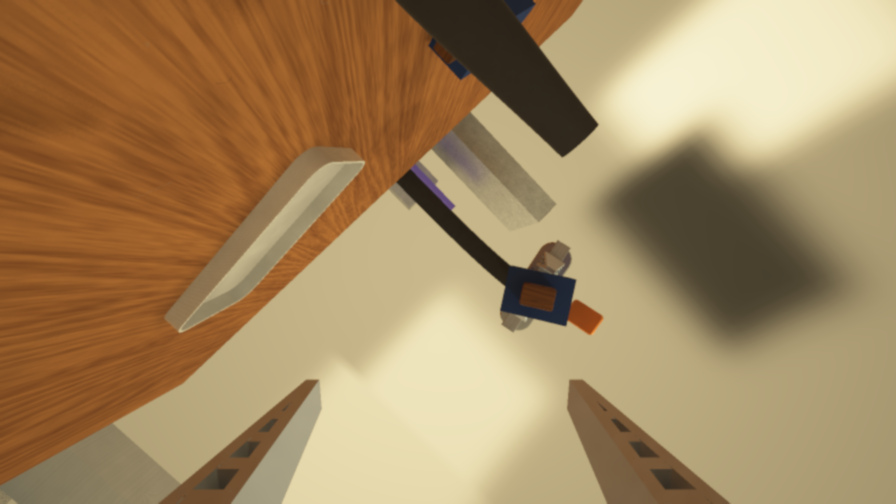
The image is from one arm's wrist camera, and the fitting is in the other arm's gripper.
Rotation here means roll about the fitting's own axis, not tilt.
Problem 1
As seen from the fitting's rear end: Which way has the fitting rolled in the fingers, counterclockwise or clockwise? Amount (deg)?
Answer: 21.2 degrees clockwise

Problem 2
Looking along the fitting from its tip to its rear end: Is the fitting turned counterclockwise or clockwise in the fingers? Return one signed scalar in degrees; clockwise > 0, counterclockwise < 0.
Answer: -21.2
